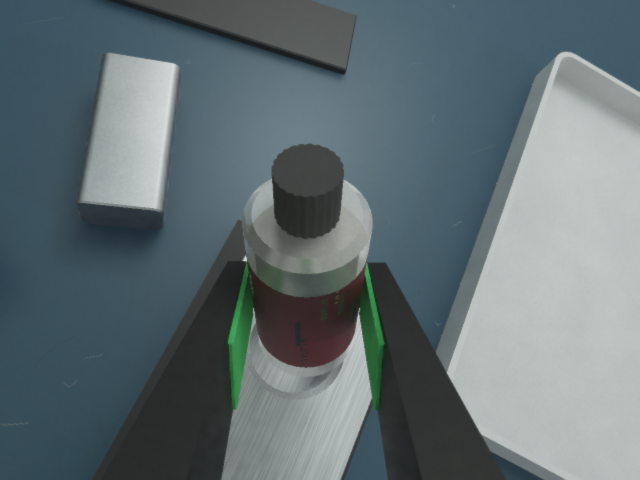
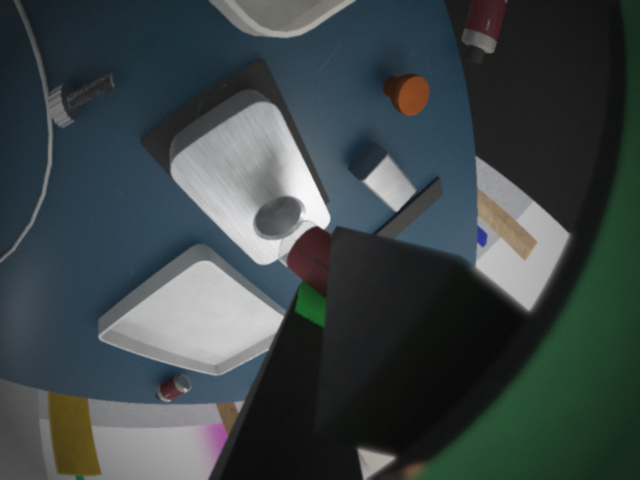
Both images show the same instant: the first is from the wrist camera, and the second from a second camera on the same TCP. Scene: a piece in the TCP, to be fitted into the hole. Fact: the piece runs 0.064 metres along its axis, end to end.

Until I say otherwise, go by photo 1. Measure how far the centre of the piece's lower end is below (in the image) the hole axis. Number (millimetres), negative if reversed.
-0.3
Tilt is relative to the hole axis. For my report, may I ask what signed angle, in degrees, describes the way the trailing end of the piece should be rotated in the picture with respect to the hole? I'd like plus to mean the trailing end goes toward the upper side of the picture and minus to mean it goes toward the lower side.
-17°
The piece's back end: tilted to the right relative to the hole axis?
no
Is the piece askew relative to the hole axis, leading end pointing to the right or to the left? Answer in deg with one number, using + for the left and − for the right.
-13
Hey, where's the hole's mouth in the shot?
(295,345)
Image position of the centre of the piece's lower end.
(306,334)
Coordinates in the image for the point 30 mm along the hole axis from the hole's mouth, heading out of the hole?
(321,328)
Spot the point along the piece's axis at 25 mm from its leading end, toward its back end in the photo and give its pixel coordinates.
(306,285)
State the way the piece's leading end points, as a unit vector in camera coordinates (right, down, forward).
[-0.01, 0.60, 0.80]
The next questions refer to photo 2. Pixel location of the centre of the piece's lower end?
(294,239)
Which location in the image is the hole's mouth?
(280,219)
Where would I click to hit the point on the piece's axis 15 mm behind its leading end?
(316,256)
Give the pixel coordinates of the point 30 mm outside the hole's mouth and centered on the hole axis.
(302,258)
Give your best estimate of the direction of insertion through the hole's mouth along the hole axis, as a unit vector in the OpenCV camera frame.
[-0.45, -0.66, 0.60]
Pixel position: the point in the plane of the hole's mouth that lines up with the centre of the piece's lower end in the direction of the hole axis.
(281,218)
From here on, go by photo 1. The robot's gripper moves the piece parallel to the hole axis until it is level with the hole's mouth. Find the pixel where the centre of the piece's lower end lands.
(291,343)
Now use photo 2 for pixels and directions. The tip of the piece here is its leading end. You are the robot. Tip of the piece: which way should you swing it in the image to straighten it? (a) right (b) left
a
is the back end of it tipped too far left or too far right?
right
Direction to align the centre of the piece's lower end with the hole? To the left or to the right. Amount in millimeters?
1.2 mm left
